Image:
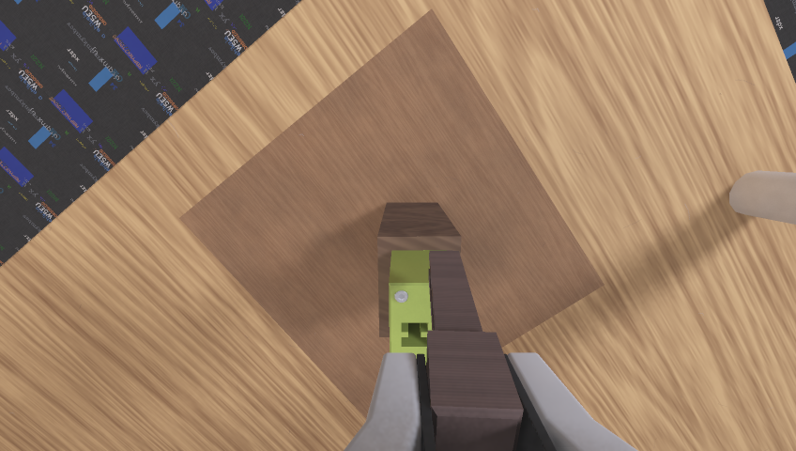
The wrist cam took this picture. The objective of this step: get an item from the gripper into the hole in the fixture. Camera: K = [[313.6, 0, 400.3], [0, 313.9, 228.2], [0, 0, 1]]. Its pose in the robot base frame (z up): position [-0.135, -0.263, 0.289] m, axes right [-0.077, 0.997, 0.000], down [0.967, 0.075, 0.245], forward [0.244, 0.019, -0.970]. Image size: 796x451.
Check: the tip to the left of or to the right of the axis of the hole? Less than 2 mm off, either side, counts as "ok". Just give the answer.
Right
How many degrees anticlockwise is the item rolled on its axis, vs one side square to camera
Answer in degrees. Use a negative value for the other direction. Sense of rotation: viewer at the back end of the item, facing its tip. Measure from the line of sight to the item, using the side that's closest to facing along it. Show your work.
Across its tip, its midline runs from (430, 262) to (456, 263)
Square to the camera, that would run from (430, 265) to (456, 261)
So it's rolled about 11° clockwise
So: -11
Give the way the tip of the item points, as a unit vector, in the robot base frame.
[-0.12, 0.04, -0.99]
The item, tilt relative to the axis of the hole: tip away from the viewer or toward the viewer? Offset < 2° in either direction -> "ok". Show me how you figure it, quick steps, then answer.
If it were straight, the item would be seen about 22° from end-on
It's seen about 27° from end-on
Its back end leans 27 - 22 = 5° away from the viewer, so its tip points toward the viewer
So: Toward
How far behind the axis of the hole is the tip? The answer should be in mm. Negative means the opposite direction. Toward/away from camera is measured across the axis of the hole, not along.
-38.7
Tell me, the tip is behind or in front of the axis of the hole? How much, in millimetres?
In front, 38.7 mm
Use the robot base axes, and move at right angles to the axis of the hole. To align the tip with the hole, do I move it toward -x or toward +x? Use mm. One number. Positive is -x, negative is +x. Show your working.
Move to the right ≈ -16.3 mm, along [-0.25, 0.97, 0.00]
Move away from the viewer ≈ 38.7 mm, along [0.97, 0.25, 0.00]
x: -16.3 × -0.25 + 38.7 × 0.97 = 41.6 mm
So: -41.6
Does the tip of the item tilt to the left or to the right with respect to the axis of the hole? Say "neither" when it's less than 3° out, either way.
Right
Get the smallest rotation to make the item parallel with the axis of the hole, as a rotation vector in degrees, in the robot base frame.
[-2, -7, 0]
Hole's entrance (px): (414, 334)
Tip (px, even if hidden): (443, 263)
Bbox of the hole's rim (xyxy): [401, 322, 428, 346]
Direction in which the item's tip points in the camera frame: [0.05, -0.35, 0.93]
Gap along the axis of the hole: 17.8 mm
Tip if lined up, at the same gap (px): (416, 360)
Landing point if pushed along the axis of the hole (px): (437, 248)
